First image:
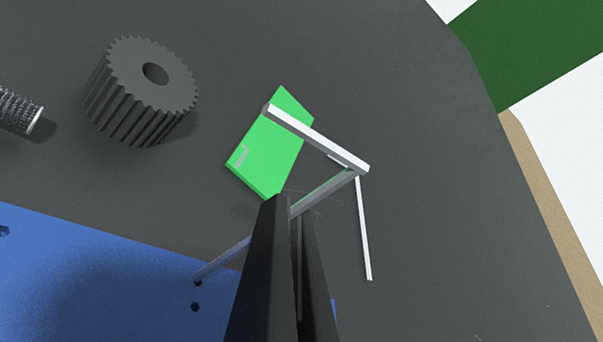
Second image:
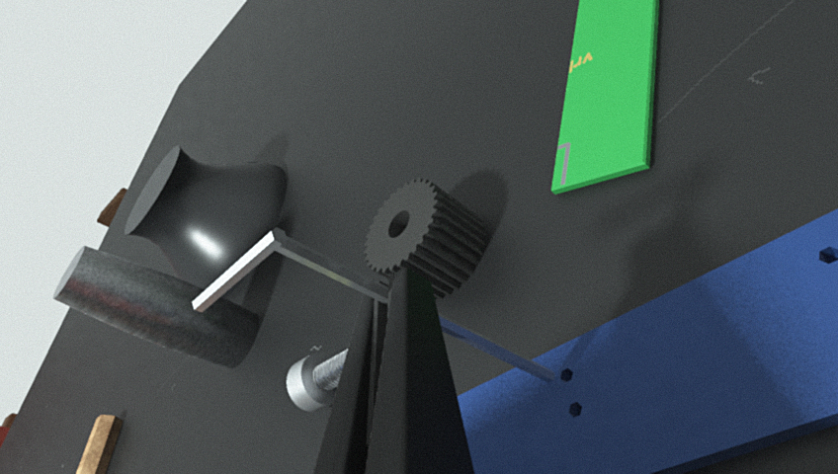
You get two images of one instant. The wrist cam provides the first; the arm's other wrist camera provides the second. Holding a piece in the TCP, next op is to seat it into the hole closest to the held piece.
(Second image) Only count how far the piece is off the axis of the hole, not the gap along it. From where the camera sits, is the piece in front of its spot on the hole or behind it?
behind
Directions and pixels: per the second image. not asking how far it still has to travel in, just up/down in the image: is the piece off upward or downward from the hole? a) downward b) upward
a
